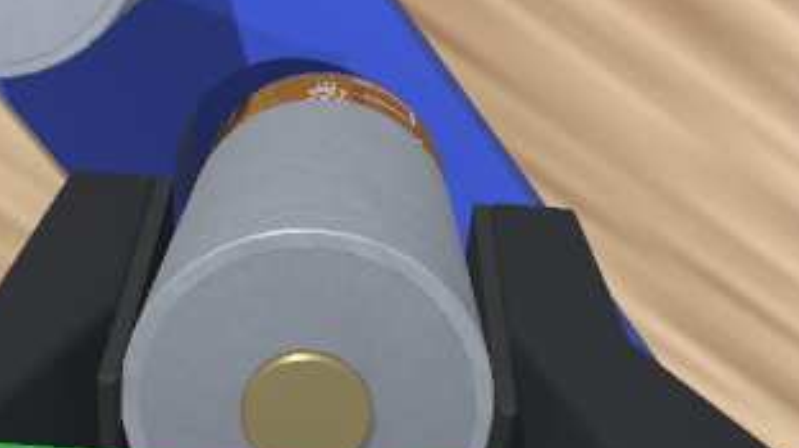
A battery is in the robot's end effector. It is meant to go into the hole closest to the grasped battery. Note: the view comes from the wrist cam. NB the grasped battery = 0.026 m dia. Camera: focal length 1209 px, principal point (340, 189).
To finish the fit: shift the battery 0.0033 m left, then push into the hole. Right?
Yes. It's already straight, so go ahead.
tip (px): (324, 188)
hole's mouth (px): (294, 176)
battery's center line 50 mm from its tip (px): (306, 407)
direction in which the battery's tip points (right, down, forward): [0.01, -0.30, 0.95]
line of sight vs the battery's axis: 18 degrees
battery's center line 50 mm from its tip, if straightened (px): (306, 407)
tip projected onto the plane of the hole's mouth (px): (324, 182)
